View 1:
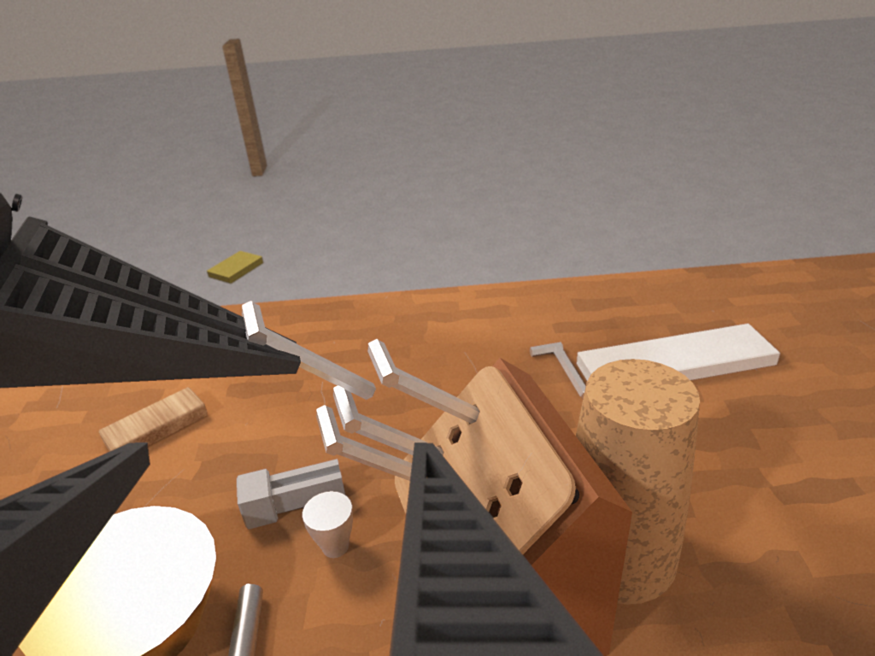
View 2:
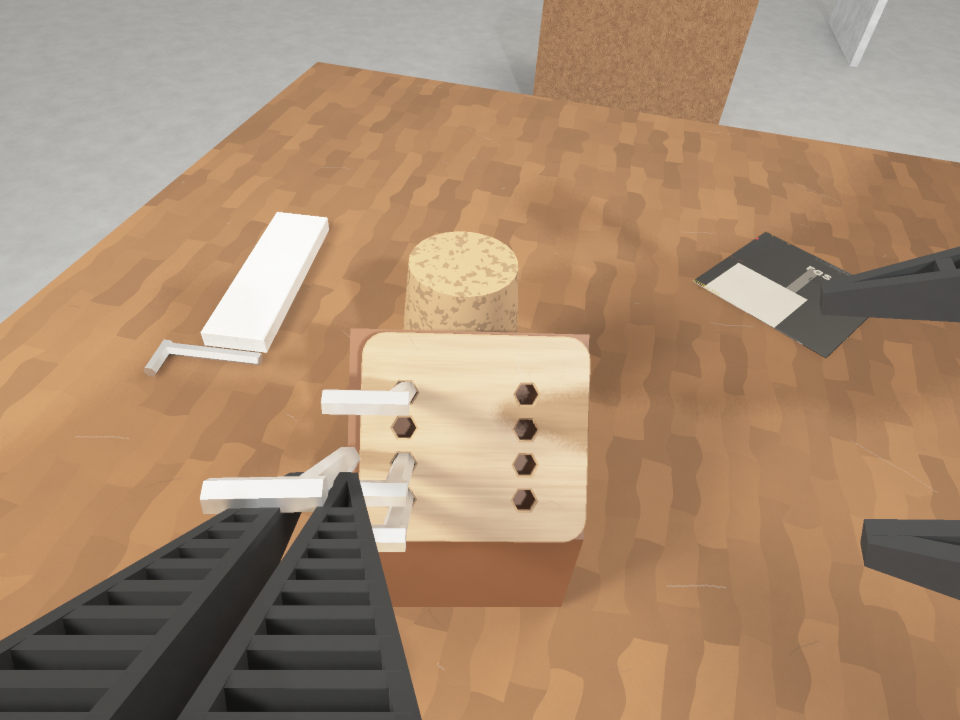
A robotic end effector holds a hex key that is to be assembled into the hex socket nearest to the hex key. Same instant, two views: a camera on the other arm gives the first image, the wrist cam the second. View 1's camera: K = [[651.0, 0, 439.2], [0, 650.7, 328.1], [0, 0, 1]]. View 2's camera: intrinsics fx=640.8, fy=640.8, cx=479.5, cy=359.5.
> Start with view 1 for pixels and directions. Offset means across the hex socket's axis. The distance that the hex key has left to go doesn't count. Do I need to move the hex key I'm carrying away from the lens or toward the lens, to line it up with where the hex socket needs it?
I need to move it toward the lens.
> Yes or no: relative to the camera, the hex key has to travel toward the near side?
Yes
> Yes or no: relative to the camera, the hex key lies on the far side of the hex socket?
Yes
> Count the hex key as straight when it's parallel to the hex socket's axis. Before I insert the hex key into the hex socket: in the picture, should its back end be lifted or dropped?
Dropped
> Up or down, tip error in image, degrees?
Down 2°
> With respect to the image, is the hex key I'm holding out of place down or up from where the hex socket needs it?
up
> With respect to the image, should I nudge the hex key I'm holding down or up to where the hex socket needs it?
down
